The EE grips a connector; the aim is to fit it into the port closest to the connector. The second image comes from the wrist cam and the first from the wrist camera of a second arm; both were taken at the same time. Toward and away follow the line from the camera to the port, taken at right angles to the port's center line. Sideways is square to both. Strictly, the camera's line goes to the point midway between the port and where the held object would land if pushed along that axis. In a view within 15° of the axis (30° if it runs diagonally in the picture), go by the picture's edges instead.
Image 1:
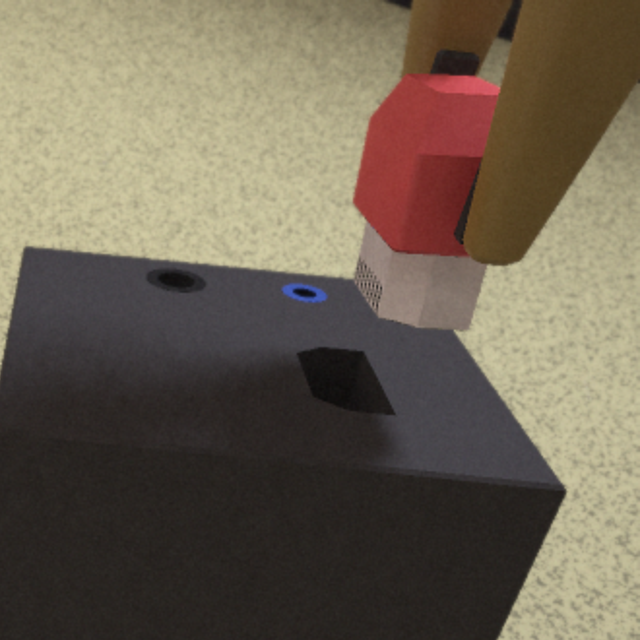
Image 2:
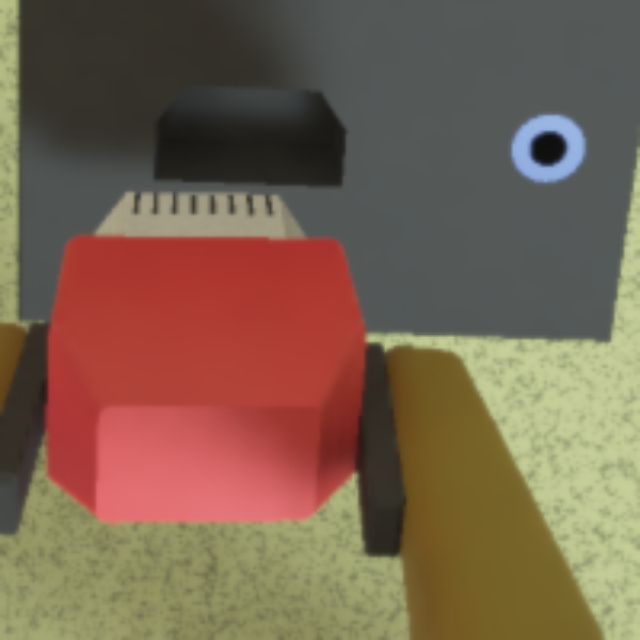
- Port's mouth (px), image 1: (341, 377)
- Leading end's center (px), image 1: (404, 301)
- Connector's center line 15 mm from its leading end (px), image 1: (432, 187)
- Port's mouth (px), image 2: (250, 136)
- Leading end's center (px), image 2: (200, 245)
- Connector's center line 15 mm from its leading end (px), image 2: (204, 349)
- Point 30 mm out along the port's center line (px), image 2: (255, 323)
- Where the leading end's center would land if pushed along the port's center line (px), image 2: (205, 167)
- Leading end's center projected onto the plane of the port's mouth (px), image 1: (374, 395)
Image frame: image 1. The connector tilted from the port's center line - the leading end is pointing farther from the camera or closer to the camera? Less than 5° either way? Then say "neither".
neither
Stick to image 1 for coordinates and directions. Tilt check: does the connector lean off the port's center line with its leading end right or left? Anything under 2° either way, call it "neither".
Right
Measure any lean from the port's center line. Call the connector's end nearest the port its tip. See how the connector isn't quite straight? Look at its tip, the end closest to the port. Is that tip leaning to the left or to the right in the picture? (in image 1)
Right
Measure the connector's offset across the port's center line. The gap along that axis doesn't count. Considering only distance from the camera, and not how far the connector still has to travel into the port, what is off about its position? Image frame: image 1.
It is too close to the camera
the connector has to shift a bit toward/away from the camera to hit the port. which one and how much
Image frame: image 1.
away, 3.1 mm
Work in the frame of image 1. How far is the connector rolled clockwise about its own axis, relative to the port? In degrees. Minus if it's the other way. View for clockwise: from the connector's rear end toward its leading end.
0
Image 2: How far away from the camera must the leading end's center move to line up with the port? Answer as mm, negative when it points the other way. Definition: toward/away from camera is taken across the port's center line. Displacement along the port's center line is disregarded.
-3.5
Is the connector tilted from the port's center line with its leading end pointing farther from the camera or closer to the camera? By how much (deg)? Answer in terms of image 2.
2° farther
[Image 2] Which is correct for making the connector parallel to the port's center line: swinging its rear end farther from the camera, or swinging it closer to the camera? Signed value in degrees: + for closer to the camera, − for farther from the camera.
-2
